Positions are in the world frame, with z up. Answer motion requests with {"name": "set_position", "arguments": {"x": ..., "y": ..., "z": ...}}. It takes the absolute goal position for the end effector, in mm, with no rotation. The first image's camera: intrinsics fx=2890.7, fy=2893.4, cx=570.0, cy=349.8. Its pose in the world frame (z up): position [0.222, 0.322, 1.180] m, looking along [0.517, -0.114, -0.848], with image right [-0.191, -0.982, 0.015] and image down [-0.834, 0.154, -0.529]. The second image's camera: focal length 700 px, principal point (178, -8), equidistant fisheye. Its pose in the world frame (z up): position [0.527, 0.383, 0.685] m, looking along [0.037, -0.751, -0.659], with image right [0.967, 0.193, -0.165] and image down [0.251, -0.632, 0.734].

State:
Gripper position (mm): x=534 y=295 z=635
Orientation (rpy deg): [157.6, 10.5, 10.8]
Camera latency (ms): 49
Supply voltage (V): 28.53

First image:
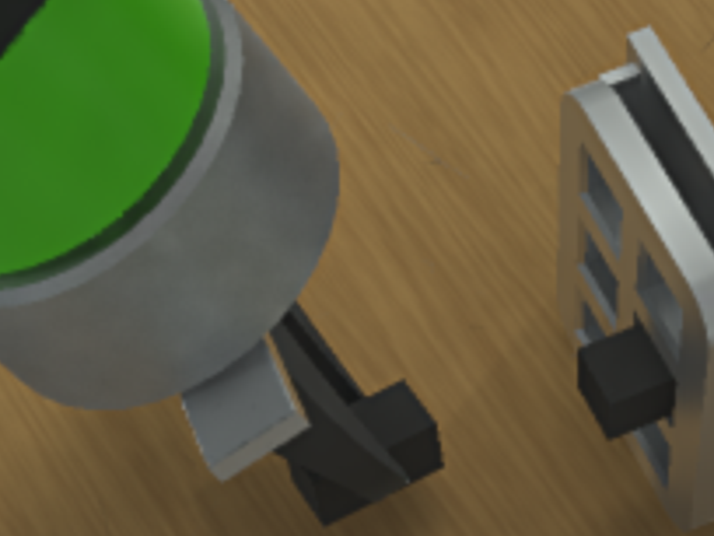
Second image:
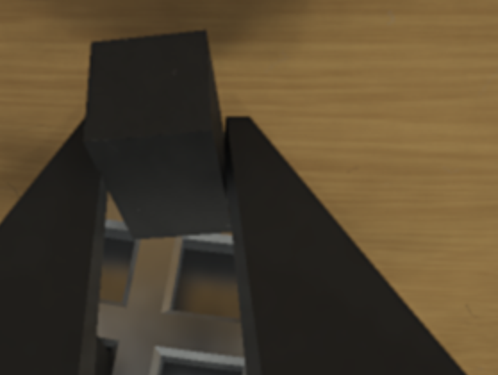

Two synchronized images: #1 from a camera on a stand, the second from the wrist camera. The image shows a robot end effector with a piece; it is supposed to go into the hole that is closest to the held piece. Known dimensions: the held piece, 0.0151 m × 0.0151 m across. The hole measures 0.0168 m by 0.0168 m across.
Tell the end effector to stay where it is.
{"name": "set_position", "arguments": {"x": 534, "y": 295, "z": 635}}
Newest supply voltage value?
28.53 V
